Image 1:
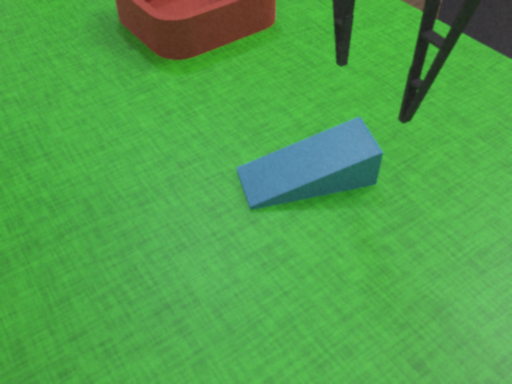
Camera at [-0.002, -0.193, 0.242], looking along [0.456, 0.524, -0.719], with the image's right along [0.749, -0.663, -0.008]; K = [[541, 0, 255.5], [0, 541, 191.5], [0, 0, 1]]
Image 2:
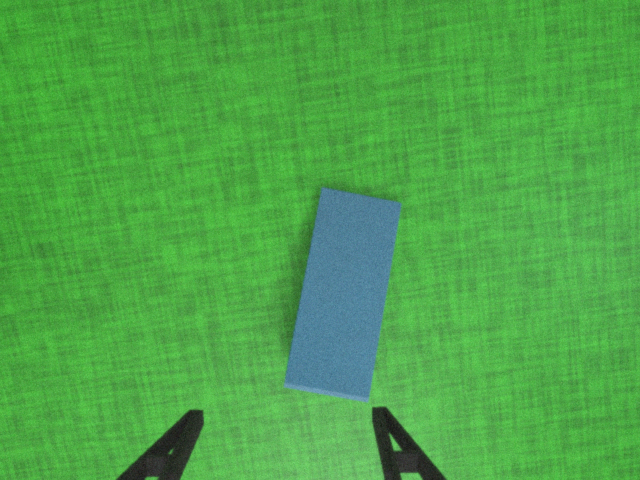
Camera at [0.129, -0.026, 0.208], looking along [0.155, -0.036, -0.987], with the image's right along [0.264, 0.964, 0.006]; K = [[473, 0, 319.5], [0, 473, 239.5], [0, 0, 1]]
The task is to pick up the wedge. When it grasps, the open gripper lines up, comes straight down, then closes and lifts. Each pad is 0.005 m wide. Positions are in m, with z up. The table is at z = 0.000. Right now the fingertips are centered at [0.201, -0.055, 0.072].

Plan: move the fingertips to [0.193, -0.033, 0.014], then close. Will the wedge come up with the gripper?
Yes
